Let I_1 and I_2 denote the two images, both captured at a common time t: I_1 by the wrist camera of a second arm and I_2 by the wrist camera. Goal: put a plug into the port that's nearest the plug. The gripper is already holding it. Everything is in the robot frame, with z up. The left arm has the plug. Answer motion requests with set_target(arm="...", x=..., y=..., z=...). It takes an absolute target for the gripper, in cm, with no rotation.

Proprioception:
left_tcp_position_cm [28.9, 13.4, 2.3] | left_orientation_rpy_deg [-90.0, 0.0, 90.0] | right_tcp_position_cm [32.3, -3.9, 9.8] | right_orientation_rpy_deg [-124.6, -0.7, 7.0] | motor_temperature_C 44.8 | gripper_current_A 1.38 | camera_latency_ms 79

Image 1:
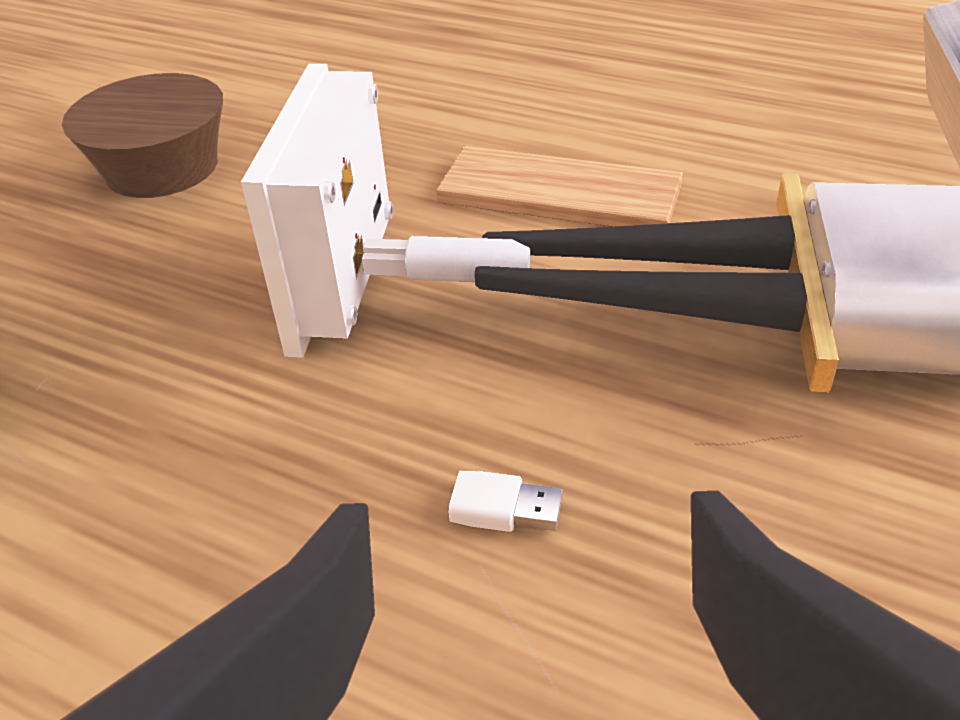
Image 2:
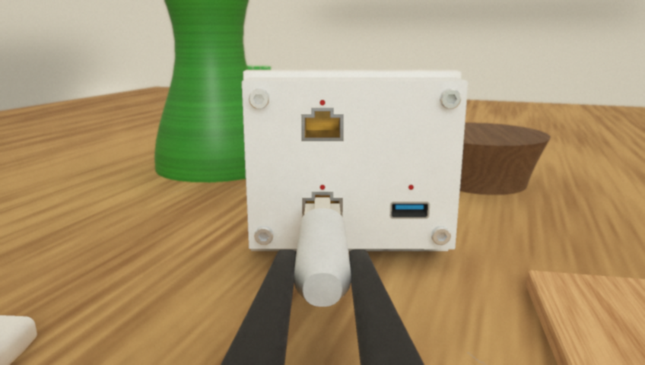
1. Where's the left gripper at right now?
[28.9, 13.4, 2.3]
